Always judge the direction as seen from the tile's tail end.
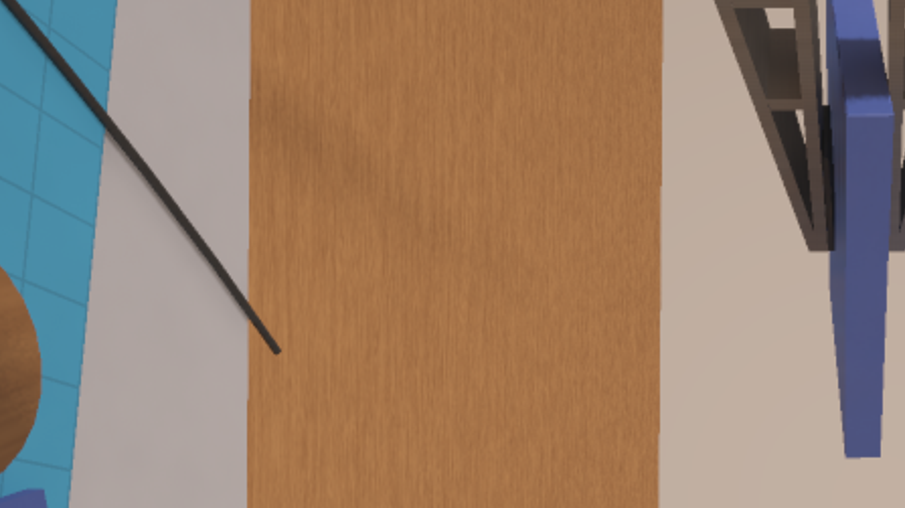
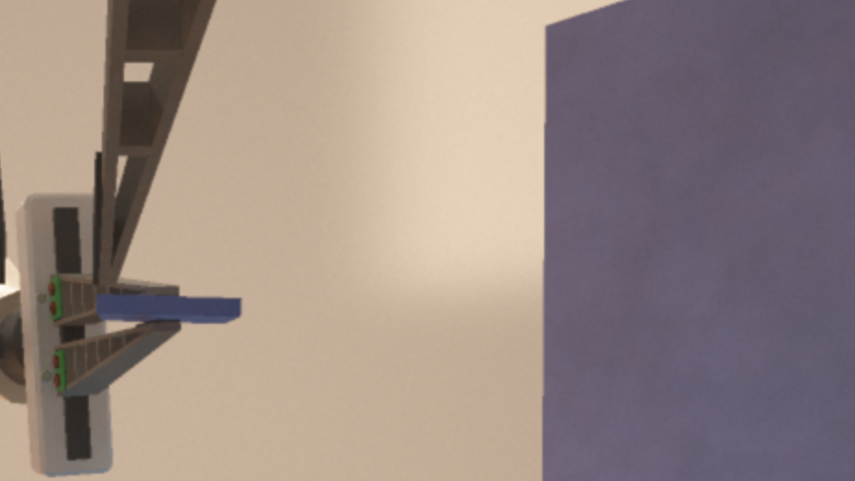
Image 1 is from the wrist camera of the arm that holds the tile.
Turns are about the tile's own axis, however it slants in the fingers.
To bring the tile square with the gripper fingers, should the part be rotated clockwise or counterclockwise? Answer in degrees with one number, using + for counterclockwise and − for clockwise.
-5.0
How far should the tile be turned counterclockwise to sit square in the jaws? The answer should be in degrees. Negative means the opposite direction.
-5.0
